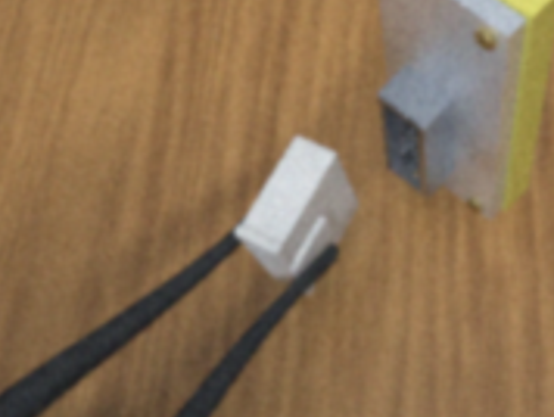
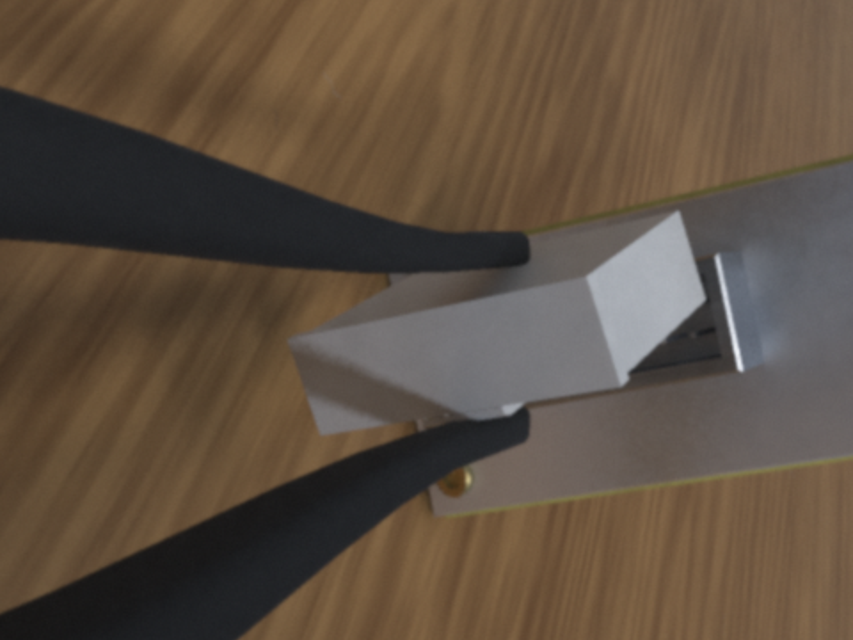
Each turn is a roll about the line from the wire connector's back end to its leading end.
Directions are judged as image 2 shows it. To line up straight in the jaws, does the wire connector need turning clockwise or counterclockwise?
Clockwise
